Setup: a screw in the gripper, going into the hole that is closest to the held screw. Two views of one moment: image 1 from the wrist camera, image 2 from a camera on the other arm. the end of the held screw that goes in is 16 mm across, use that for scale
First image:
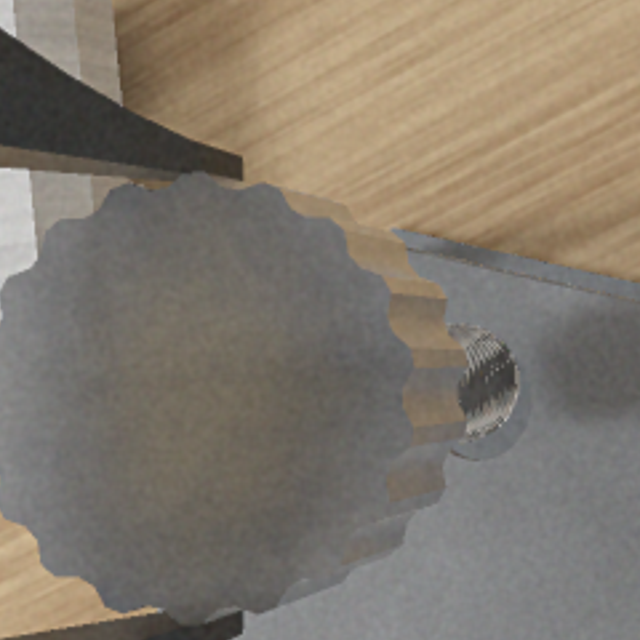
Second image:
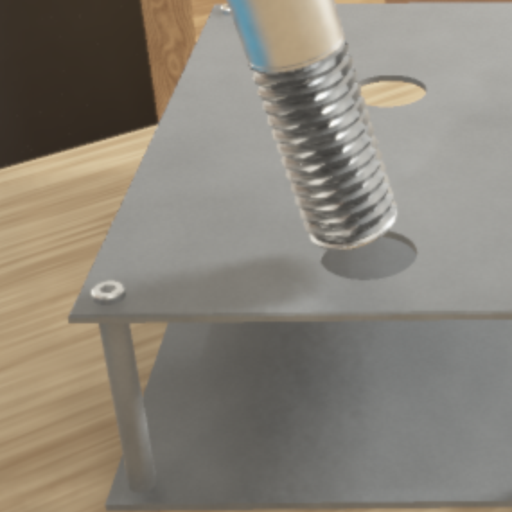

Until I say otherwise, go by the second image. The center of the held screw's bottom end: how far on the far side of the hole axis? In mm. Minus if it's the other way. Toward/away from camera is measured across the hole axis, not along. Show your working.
The second image: tip at [353, 225], hole at [368, 253]
The first image: tip at [464, 382], hole at [476, 399]
Let g be the gap along the axis, d the offset away from the second image's camera, and s the offset to the right in the second image
s ≈ -2.2 mm
In the second image it looks 5.0 mm out along the axis: 0.86 g + 0.52 d = 5.0
In the first image it looks -2.4 mm across the axis (down is positive): 0.98 d - 0.2 s = -2.4
Solving: g = 7.6 mm, d = -2.9 mm
=> -2.9
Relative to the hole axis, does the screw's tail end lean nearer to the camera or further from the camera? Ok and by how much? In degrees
2 degrees nearer
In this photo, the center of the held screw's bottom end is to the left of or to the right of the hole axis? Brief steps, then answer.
Tip at [353, 225], hole at [368, 253]
Gap along the axis ≈ 7.6 mm
Pushed straight in, it lands at [356, 263]
Its miss has a component of 13.0 px to the left
Scale that way ≈ 5.8 px/mm
Offset = 13.0 / 5.8 = 2.2 mm
=> Left
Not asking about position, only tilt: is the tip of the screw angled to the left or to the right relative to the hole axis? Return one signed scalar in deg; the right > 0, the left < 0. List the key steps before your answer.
Tip at [353, 225]
30 mm back along its center line: [303, 68]
If it were straight, that would be at [343, 59]
The difference has a component of 40.9 px to the left
At about 6.42 px/mm, that's 40.9 / 6.42 = 6.4 mm
Its tail end leans asin(6.4 / 30) = 12° that way, so its tip points to the right
=> 12
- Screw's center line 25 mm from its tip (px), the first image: [395, 386]
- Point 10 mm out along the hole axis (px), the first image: [437, 402]
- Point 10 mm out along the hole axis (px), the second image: [365, 203]
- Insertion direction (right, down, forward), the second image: [0.01, 0.86, 0.51]
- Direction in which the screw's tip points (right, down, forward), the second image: [0.21, 0.81, 0.55]
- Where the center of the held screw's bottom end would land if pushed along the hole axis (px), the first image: [493, 380]
